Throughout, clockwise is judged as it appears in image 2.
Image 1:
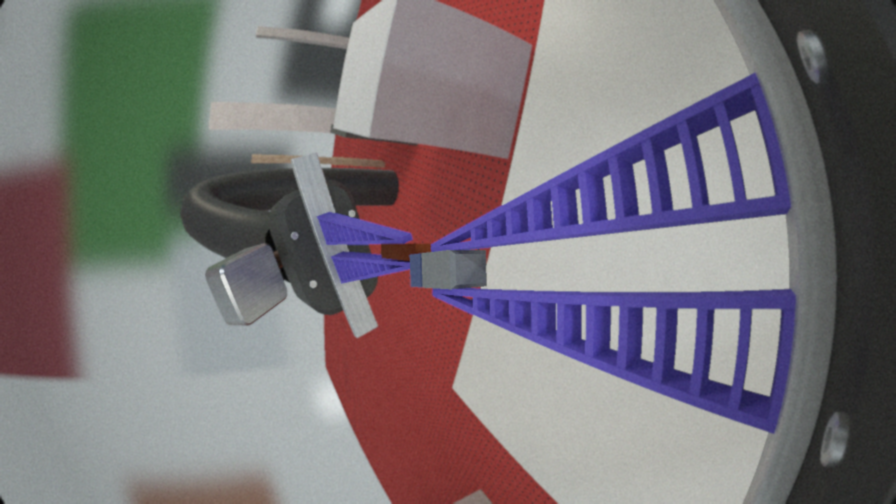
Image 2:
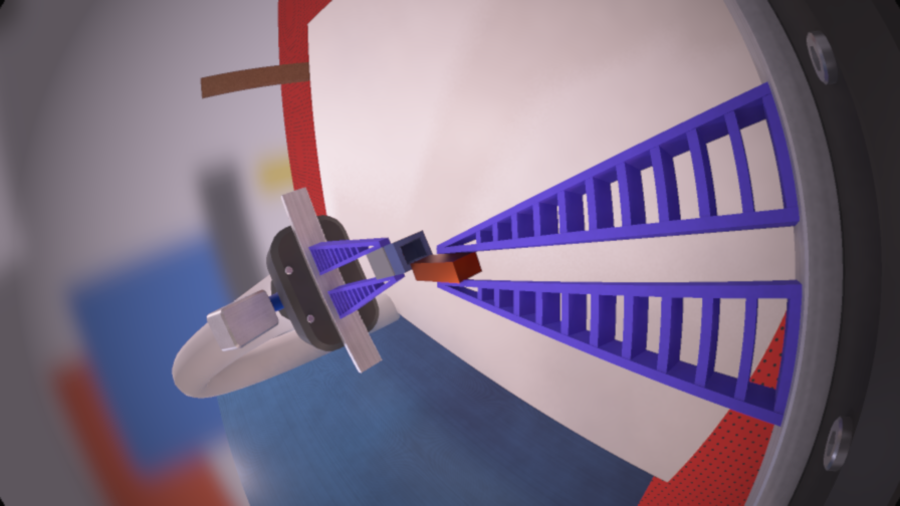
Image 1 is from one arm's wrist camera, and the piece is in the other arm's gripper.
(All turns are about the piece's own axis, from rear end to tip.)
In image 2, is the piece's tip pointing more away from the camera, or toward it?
away

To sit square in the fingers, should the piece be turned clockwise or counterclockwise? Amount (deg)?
20.4° clockwise
